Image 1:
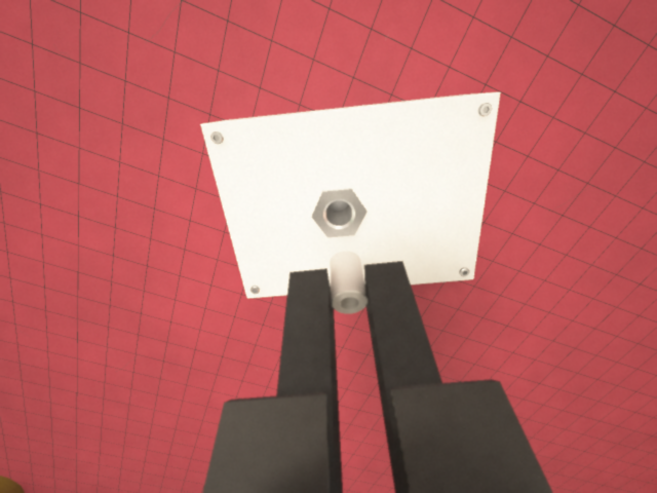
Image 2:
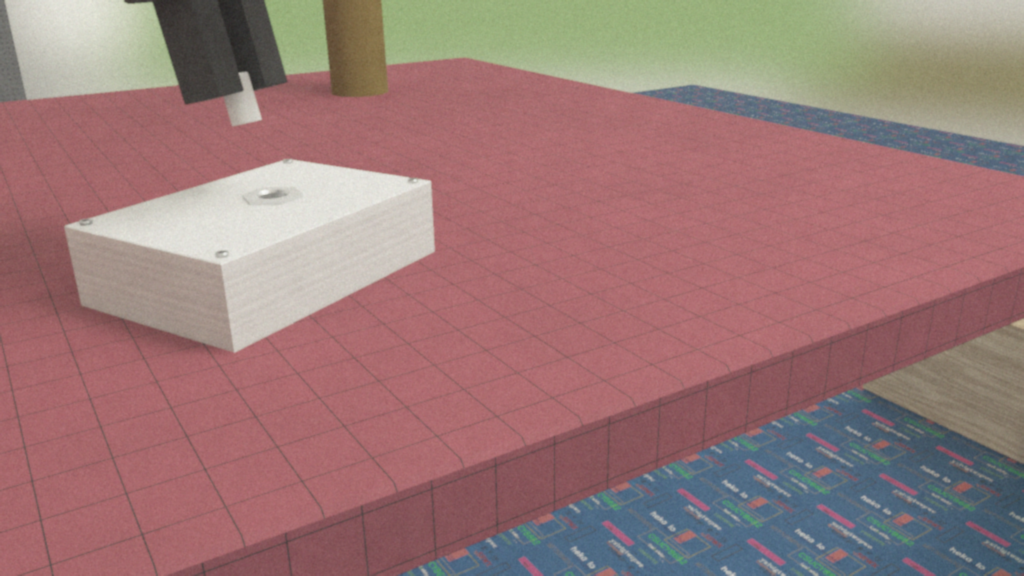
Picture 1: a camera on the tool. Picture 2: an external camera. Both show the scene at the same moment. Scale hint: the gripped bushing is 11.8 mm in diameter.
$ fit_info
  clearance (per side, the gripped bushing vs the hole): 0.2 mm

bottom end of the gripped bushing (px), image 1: (345, 262)
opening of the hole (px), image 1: (339, 214)
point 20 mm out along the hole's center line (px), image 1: (341, 231)
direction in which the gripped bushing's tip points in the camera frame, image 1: [-0.03, -0.64, 0.76]
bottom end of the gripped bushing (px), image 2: (247, 122)
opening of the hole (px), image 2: (272, 194)
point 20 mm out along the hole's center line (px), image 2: (266, 145)
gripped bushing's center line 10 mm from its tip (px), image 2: (239, 98)
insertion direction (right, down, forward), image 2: [0.02, 0.93, 0.38]
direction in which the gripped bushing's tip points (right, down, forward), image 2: [0.22, 0.94, 0.25]
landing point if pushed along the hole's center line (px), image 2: (255, 191)
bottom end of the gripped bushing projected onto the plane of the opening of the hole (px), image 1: (341, 232)

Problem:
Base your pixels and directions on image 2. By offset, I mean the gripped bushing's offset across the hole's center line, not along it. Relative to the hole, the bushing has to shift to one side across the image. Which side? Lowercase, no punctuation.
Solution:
right

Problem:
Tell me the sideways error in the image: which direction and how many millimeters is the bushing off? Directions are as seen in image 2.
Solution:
Left, 6 mm

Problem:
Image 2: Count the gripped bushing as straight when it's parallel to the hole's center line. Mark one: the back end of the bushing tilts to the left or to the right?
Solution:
left

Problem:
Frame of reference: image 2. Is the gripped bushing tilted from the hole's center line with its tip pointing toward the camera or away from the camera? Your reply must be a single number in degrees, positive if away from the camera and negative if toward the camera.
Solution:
-11

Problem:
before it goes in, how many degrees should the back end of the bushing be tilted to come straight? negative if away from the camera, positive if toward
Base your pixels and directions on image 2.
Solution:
+11°

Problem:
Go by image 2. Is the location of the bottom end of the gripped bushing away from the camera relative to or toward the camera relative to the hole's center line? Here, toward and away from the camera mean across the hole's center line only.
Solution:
away

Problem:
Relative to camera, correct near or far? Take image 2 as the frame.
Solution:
Near
